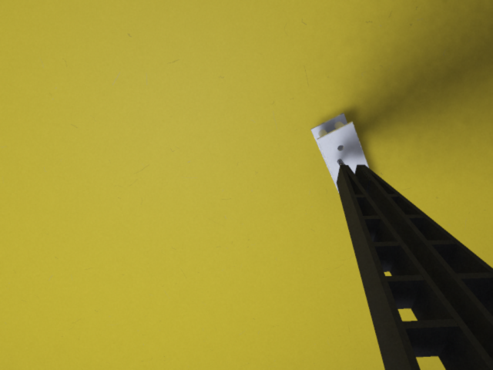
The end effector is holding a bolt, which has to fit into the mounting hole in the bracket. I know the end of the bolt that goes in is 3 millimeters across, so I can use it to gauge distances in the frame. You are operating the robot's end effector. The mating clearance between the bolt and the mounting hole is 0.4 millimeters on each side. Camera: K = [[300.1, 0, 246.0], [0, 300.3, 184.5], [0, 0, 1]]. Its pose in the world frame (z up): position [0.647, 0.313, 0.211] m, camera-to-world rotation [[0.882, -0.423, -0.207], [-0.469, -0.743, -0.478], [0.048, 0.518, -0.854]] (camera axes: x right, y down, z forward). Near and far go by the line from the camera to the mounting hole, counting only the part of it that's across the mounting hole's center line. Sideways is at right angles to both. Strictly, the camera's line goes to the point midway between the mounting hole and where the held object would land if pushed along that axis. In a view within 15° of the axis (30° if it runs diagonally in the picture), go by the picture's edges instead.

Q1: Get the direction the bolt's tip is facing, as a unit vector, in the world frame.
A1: [0.00, -0.04, -1.00]

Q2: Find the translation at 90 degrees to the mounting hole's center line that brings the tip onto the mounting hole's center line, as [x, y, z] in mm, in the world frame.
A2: [3.5, 7.7, 0.0]

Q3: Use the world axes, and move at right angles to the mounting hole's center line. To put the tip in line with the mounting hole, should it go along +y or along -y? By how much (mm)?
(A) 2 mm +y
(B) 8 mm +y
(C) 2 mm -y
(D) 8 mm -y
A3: B

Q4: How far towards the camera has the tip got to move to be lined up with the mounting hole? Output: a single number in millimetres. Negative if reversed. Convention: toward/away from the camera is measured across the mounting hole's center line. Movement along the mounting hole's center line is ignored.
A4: 7

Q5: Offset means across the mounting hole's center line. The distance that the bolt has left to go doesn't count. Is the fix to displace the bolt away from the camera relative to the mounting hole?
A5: No

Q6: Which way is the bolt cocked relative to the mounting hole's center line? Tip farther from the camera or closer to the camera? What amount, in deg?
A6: Can't tell exactly from this view: somewhere between 9 deg closer and 23 deg farther. I'd look again from closer, or from another side.
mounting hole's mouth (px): [340, 148]
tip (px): [339, 161]
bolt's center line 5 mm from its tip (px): [341, 164]
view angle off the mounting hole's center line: 31 deg
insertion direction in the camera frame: [-0.05, -0.52, 0.85]
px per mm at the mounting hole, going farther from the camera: 1.5
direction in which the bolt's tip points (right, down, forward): [-0.03, -0.49, 0.87]
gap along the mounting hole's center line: 0 mm
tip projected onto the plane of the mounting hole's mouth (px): [339, 160]
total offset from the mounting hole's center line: 8 mm
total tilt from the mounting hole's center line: 2 deg
